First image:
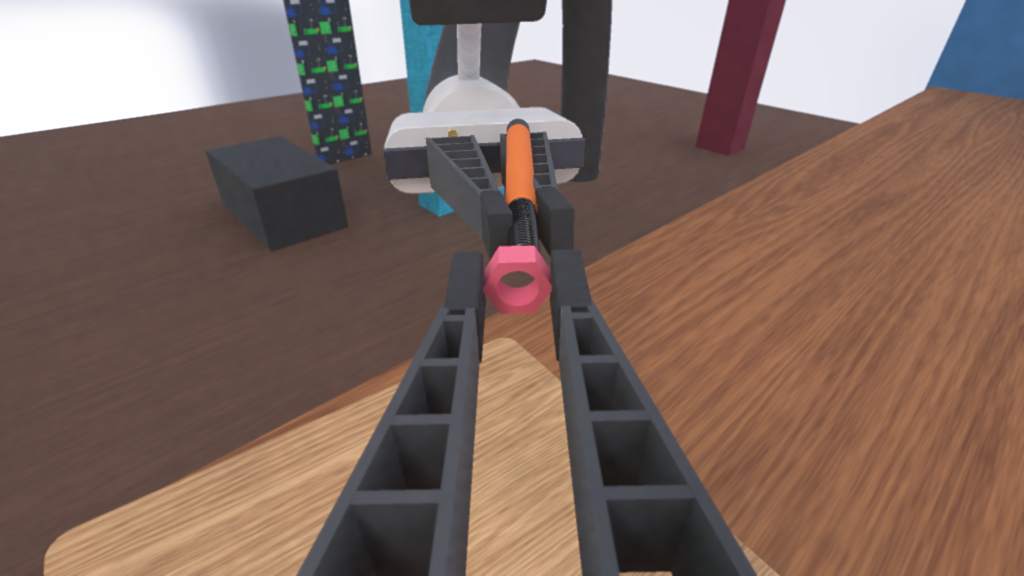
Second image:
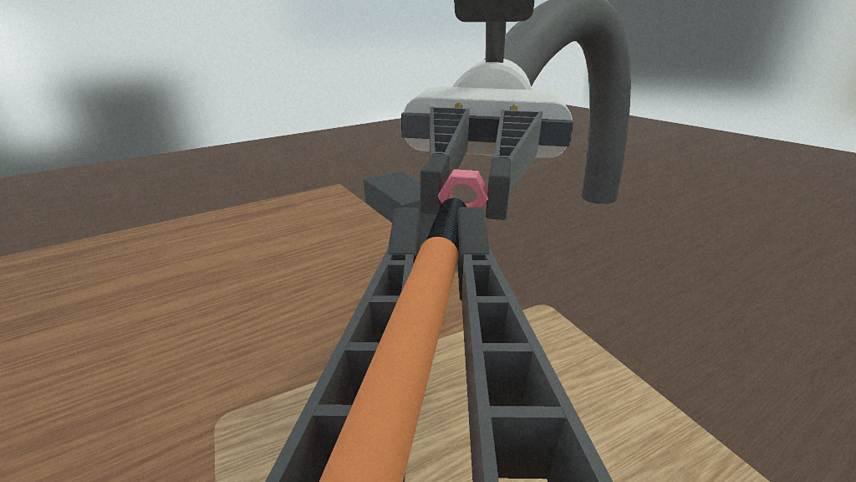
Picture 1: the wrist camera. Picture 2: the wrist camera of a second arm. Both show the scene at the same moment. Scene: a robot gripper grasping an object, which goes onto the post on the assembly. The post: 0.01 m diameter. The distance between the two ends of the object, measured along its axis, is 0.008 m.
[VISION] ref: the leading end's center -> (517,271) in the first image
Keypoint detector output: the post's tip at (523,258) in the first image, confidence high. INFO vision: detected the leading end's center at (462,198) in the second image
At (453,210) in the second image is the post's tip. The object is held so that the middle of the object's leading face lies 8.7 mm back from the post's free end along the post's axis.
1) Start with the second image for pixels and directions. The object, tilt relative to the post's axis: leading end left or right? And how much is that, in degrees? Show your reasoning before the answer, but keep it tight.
Leading end at (462,198)
10 mm back along its center line: (465,189)
If it were straight, that would be at (465,189)
The difference has a component of 0.0 px right
At about 2.59 px/mm, that's 0.0 / 2.59 = 0.0 mm
Its tail end leans asin(0.0 / 10) = 0° that way
So: 0°

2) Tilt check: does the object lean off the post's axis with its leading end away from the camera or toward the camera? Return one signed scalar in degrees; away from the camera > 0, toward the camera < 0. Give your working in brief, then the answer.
Leading end at (462,198)
10 mm back along its center line: (465,189)
If it were straight, that would be at (465,189)
The difference has a component of 0.0 px toward the camera
At about 2.46 px/mm, that's 0.0 / 2.46 = 0.0 mm
Its tail end leans asin(0.0 / 10) = 0° that way
So: 0
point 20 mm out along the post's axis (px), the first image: (525,299)
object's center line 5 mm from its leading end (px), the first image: (517,281)
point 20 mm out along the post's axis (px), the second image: (460,190)
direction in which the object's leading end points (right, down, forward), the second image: [-0.18, 0.46, -0.87]
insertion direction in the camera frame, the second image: [-0.18, 0.46, -0.87]
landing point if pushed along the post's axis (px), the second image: (459,207)
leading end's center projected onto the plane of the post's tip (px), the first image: (516,254)
